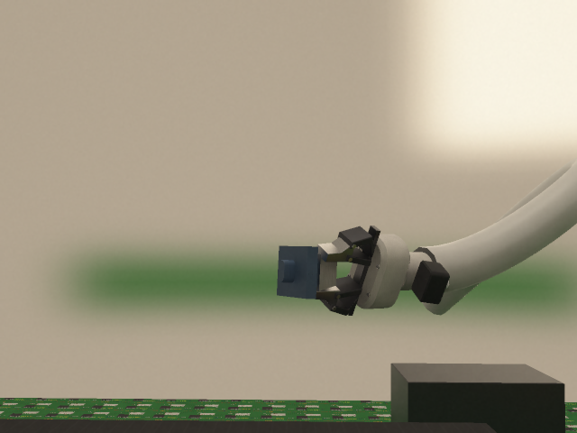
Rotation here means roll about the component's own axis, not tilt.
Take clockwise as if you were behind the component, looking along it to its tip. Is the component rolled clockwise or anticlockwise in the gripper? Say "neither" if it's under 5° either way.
clockwise

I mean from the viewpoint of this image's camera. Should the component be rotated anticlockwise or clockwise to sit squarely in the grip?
clockwise

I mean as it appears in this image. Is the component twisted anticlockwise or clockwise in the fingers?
anticlockwise

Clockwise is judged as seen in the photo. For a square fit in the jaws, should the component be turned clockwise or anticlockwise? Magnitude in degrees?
clockwise, 27.4°
